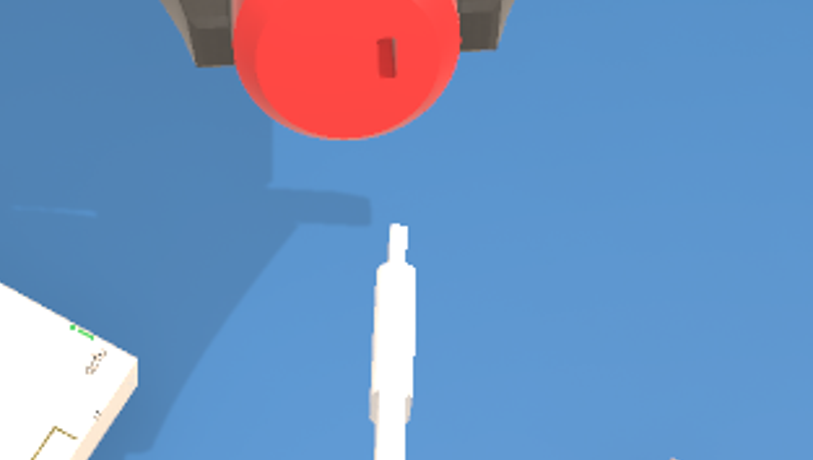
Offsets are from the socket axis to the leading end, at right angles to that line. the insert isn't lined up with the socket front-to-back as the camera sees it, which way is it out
back, away from the camera

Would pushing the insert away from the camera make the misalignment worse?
Yes

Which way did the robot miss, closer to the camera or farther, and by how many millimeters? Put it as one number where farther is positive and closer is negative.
+6.8 mm

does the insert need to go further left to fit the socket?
no

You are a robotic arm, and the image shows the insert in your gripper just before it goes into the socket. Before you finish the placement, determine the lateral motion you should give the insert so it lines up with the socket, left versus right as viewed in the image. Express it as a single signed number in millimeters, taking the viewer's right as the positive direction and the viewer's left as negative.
+0.7 mm

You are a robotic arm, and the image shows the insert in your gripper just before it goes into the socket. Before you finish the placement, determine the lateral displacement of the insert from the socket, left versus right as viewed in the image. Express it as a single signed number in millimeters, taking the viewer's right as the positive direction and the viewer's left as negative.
-0.7 mm

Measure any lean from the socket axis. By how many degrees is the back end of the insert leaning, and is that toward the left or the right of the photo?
6°, toward the left.

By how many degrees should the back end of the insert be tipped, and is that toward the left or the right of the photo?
6°, toward the right.

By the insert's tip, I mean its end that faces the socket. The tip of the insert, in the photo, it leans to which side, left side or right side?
right

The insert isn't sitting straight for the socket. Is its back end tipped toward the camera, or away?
Away
